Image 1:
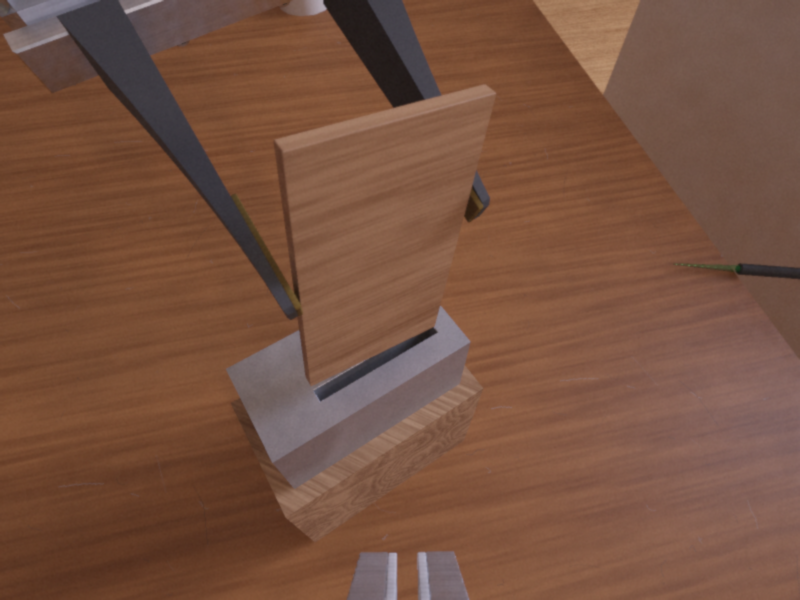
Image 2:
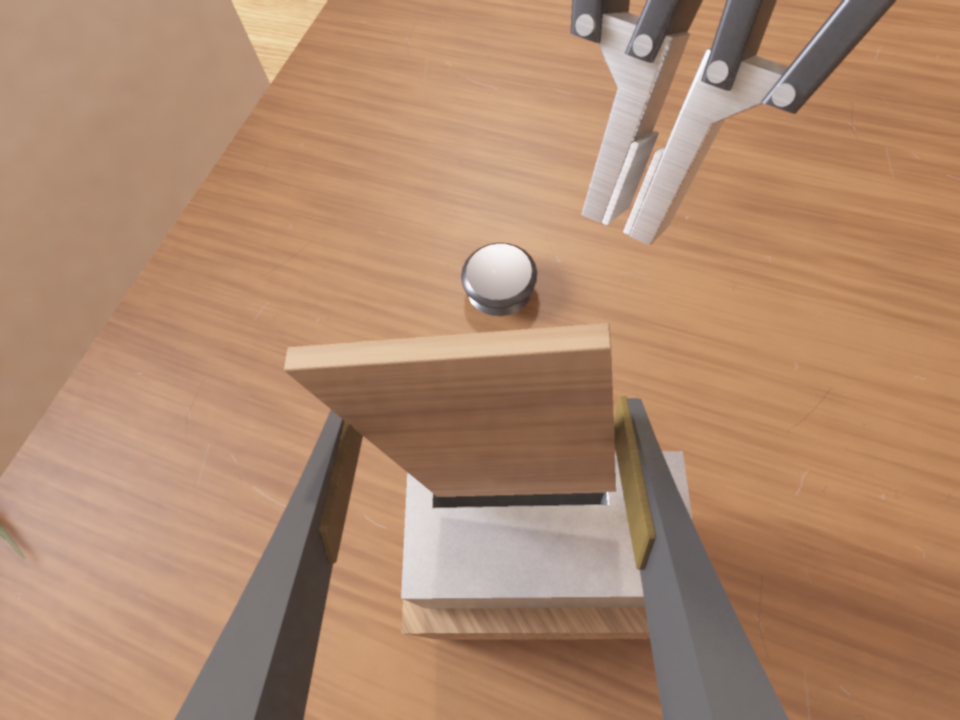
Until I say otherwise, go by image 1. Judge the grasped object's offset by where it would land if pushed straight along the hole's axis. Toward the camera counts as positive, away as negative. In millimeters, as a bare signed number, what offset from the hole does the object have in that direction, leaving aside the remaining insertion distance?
1.2
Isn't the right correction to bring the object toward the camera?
No
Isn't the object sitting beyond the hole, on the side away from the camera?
No
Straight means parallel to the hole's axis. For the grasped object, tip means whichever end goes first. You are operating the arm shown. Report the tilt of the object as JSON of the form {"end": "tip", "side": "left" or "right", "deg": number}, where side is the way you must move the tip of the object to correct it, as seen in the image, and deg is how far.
{"end": "tip", "side": "right", "deg": 5.6}
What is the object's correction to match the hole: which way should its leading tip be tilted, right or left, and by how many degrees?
Right, 5.6 degrees
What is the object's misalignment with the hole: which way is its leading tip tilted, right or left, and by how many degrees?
Left, 5.6 degrees
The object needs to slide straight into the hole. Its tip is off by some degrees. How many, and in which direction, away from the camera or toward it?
3.6 degrees, toward the camera.
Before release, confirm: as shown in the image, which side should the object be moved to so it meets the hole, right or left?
Right
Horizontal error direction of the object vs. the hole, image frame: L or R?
L
